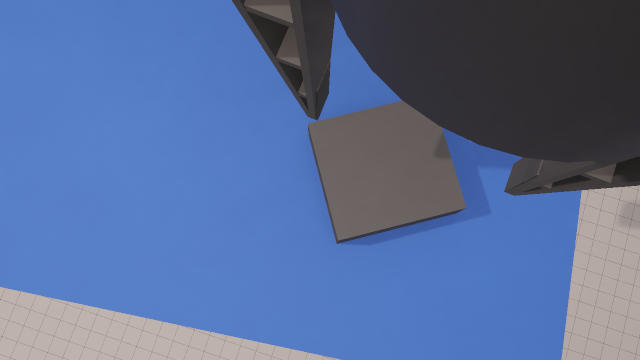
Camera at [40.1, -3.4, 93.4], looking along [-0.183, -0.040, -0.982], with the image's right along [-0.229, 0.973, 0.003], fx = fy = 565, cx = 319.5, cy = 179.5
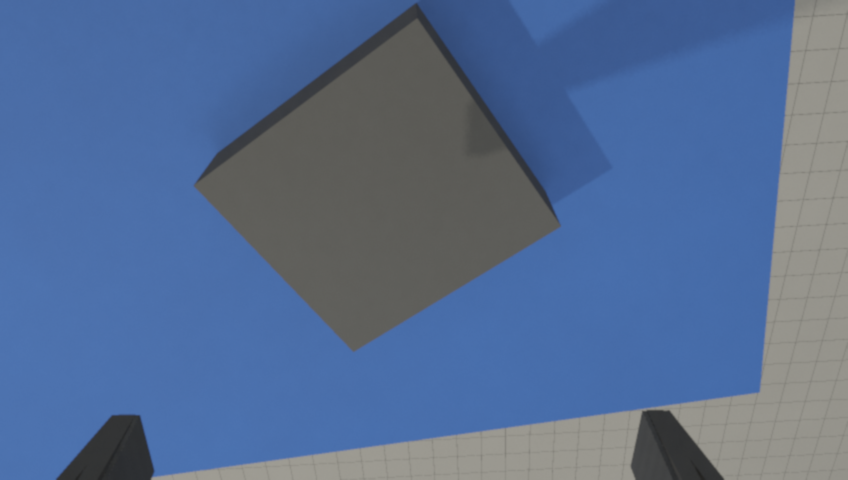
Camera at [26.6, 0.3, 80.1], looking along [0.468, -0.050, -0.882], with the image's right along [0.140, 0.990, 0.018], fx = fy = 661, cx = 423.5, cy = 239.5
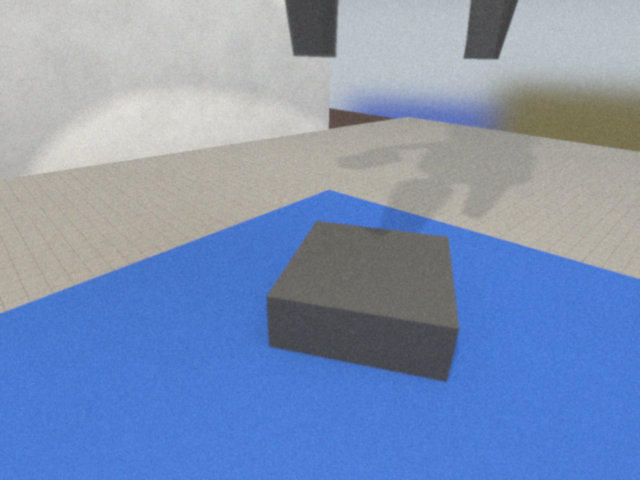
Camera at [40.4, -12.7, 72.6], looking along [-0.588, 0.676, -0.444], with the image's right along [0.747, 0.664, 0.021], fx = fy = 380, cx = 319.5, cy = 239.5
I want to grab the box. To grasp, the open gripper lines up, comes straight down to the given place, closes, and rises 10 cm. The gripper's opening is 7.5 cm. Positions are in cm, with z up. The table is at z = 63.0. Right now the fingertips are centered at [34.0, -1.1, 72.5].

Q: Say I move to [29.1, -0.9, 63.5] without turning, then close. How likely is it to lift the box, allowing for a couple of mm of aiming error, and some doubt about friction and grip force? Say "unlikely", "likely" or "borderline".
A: unlikely

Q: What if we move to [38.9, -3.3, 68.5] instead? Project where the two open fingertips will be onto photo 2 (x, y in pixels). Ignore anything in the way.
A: [187, 477] and [495, 474]

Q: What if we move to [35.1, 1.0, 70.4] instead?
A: [317, 391] and [712, 388]
